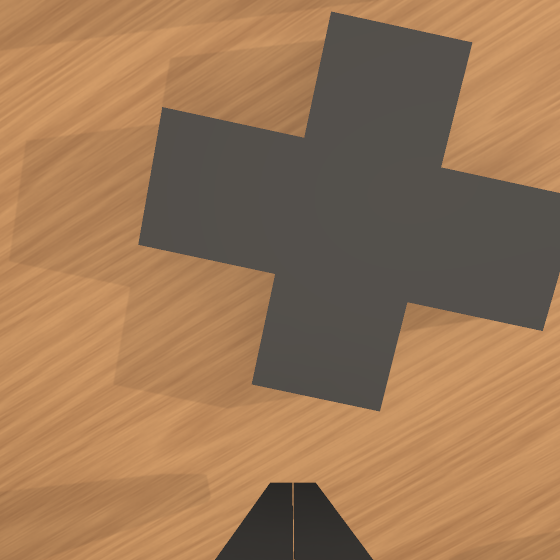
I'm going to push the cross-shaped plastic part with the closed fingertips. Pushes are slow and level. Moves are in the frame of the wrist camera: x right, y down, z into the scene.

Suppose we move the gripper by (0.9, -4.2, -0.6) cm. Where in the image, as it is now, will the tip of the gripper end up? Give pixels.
(332, 321)

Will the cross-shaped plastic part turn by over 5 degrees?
No

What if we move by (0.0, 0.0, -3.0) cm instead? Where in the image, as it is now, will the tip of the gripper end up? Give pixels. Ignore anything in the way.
(296, 559)
